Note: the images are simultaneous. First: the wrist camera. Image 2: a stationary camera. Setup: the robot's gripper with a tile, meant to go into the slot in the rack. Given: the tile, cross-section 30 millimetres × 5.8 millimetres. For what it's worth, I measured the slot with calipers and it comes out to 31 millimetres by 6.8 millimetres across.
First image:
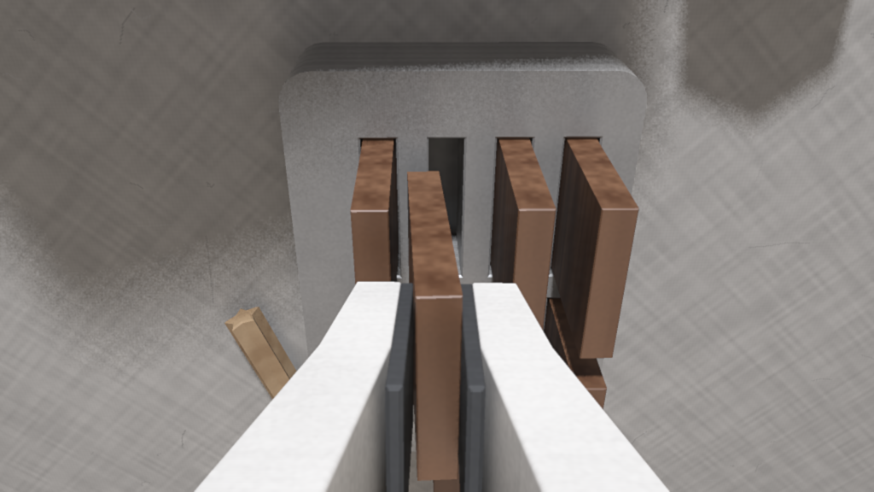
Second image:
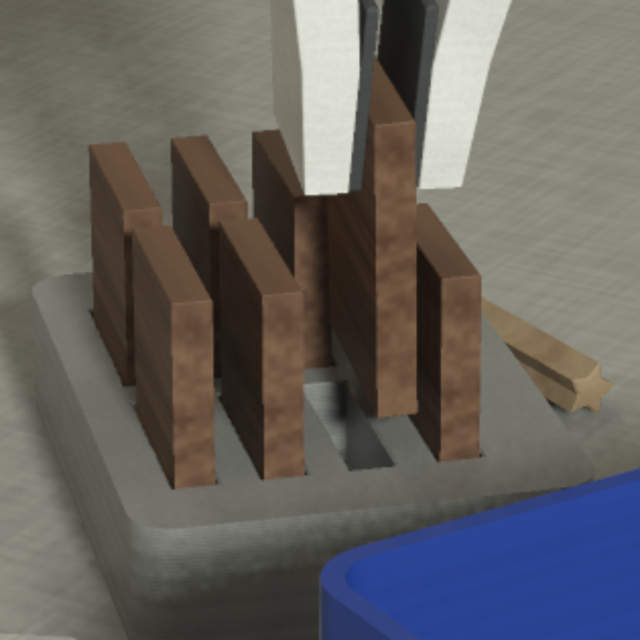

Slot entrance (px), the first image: (445, 211)
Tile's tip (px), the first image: (423, 244)
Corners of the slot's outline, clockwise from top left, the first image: (428, 138), (464, 138), (460, 276), (428, 276)
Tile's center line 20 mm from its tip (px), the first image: (428, 295)
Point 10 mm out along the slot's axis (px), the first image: (447, 236)
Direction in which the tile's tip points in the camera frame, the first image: [-0.06, -0.43, 0.90]
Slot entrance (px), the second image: (348, 424)
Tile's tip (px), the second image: (372, 367)
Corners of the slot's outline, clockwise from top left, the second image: (301, 385), (345, 381), (396, 465), (350, 469)
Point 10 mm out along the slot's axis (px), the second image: (347, 361)
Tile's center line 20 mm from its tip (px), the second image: (371, 247)
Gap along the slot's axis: 7.1 mm
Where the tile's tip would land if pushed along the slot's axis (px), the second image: (372, 411)
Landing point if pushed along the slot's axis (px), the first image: (423, 226)
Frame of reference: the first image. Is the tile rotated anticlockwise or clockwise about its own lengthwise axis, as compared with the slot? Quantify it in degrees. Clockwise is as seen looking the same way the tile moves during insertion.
0°
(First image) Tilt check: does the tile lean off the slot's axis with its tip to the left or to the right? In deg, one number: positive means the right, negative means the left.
-2
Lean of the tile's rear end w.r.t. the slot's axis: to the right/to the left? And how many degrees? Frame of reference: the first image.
Right, 2°
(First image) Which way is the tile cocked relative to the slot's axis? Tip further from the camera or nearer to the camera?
Further
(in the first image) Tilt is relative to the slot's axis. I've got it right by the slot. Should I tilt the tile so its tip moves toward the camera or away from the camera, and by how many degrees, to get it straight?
Tip toward the camera, 5°
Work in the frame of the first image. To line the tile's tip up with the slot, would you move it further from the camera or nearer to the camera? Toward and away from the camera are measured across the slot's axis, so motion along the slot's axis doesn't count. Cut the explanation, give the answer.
Nearer
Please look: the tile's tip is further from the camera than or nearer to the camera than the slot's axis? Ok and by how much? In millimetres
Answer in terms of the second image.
Further, 4.4 mm
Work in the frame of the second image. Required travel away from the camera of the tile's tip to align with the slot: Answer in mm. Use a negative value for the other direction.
-4.4
